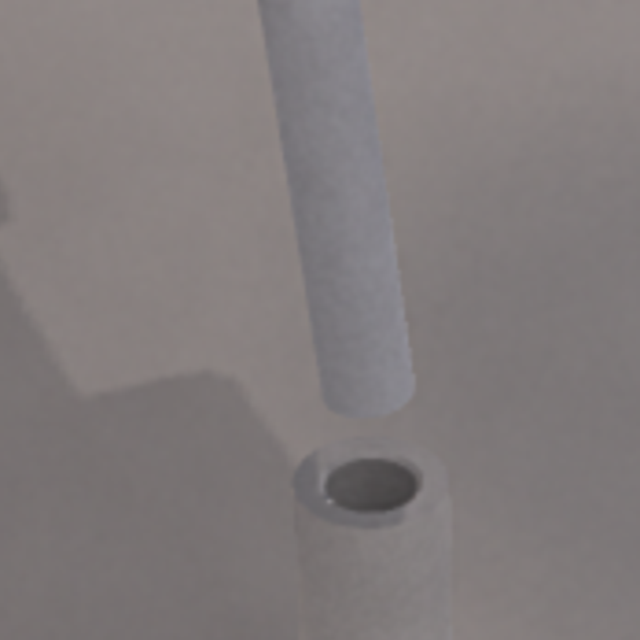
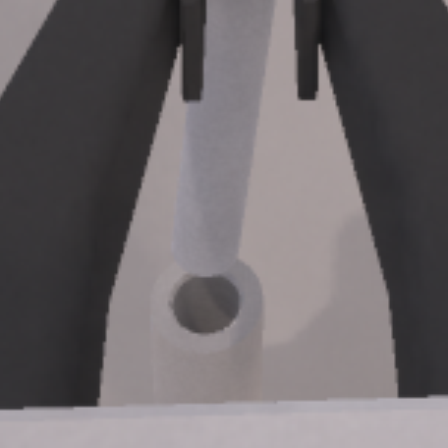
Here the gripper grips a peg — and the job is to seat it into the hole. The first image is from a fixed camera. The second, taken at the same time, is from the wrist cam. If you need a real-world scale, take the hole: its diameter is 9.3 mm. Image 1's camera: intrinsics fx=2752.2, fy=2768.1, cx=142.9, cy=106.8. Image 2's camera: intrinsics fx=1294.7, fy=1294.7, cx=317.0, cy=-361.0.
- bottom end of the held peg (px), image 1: (368, 390)
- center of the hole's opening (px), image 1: (370, 481)
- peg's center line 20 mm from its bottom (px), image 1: (341, 217)
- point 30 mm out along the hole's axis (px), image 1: (362, 219)
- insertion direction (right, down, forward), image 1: [0.06, 0.88, 0.47]
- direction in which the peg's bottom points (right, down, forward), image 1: [0.16, 0.86, 0.48]
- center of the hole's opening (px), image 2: (206, 300)
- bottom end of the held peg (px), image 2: (205, 246)
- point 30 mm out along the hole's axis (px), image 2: (203, 140)
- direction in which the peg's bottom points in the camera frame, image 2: [-0.13, 0.89, 0.44]
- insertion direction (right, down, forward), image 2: [-0.02, 0.90, 0.44]
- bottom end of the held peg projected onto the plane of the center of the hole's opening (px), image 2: (206, 300)
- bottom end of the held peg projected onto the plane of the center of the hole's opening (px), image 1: (371, 480)
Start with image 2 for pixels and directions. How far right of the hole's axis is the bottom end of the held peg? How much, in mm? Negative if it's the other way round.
-0.1
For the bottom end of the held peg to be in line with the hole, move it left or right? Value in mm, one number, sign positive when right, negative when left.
0.1
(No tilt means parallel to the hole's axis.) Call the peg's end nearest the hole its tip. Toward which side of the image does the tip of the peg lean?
Left
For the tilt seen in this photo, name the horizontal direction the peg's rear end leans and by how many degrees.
Right, 6°
